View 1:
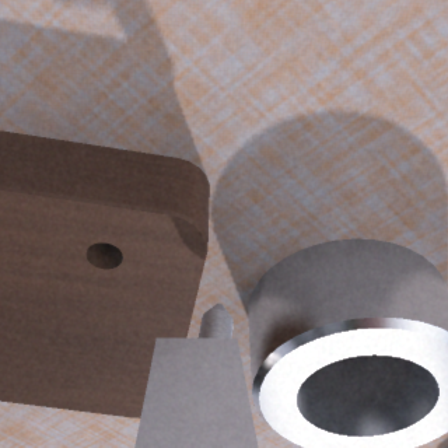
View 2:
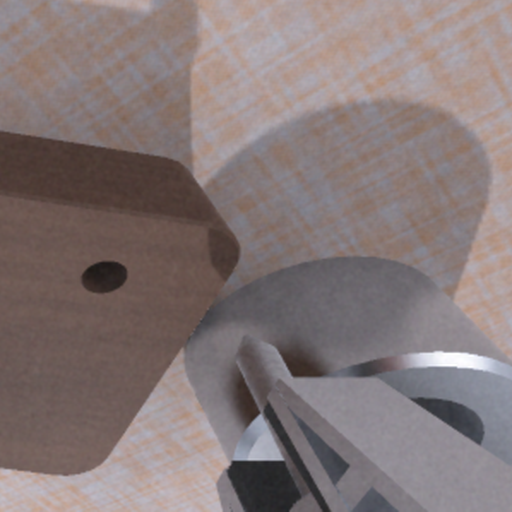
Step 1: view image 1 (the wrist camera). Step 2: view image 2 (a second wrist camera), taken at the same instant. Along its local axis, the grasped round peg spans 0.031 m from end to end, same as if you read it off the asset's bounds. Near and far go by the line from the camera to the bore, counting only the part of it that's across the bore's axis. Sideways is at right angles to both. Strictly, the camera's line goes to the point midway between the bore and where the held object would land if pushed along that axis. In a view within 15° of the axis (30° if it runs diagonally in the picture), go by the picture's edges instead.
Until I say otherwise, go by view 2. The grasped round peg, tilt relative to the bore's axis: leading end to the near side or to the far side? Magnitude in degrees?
6.1° to the far side

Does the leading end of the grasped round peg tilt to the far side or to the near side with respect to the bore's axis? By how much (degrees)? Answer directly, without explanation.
6.1° to the far side

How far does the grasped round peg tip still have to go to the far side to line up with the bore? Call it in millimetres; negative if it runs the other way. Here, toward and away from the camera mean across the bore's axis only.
-14.5

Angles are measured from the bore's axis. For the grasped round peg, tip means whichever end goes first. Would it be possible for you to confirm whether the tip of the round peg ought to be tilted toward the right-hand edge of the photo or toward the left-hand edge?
It ought to be tilted toward the left-hand edge.
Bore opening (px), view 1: (104, 256)
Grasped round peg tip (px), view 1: (219, 306)
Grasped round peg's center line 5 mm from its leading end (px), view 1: (215, 333)
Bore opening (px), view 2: (104, 277)
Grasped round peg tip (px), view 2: (247, 338)
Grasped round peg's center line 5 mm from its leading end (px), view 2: (264, 371)
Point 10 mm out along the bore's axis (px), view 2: (133, 344)
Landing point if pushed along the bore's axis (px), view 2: (233, 315)
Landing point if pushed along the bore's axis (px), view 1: (219, 286)

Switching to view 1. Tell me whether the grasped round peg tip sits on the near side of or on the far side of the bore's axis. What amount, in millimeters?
3.9 mm to the far side

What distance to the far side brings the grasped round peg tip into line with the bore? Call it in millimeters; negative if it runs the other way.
-3.9
